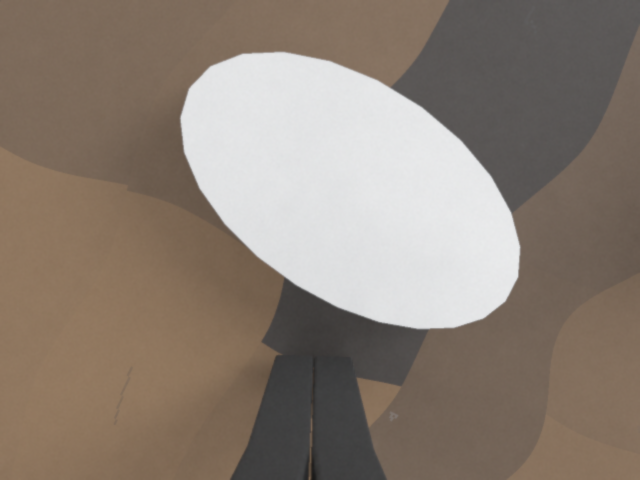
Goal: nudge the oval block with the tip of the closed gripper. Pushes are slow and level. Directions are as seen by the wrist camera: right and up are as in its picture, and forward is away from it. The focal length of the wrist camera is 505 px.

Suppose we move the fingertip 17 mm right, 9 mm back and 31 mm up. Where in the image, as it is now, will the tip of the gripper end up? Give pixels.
(392, 250)

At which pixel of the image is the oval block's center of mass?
(354, 194)

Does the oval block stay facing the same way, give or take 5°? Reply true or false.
false
